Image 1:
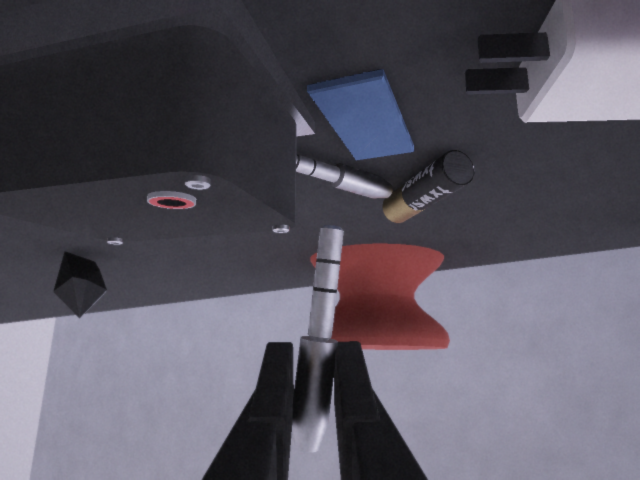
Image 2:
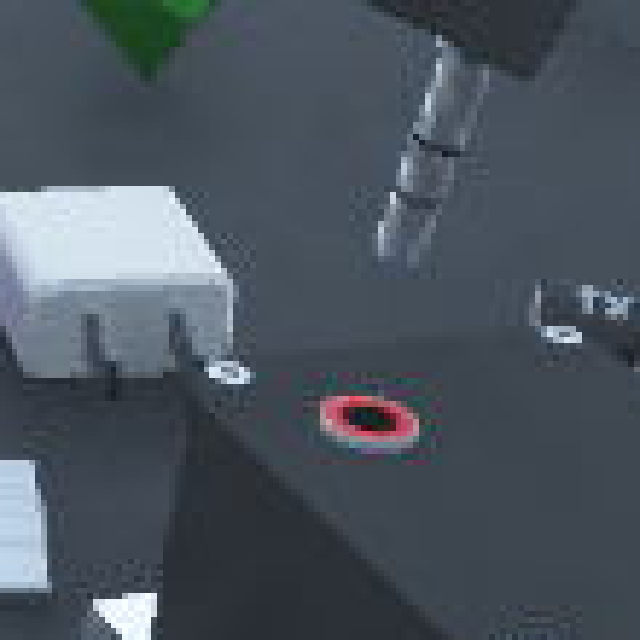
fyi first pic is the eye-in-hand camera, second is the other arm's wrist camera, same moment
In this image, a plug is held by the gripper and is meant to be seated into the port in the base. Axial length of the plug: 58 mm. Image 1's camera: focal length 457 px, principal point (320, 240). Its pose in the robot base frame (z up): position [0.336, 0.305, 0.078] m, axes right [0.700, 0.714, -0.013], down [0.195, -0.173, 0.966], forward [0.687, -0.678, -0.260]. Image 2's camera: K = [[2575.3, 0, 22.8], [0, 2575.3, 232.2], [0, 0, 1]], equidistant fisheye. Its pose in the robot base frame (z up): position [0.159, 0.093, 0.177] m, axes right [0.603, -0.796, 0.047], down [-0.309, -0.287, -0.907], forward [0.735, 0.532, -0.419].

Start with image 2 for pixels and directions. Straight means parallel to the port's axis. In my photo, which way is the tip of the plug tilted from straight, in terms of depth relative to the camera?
Away from the camera

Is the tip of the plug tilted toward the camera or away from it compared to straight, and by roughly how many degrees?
Away from the camera, 4°

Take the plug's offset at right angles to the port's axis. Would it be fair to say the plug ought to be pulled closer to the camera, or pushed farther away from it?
pulled

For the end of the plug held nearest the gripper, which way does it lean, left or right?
right

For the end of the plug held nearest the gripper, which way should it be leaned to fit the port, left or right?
left
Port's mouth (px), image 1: (171, 202)
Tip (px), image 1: (332, 226)
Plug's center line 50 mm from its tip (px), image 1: (310, 416)
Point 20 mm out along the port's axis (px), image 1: (167, 286)
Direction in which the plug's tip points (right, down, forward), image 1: [0.12, -0.99, 0.07]
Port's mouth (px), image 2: (369, 418)
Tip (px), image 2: (394, 256)
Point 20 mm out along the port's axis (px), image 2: (400, 254)
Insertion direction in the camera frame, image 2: [-0.11, 0.91, 0.39]
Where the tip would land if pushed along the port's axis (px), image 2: (391, 277)
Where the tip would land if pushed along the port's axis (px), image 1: (332, 215)

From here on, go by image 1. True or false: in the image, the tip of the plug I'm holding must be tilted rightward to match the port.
False

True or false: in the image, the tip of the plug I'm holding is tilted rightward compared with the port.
True
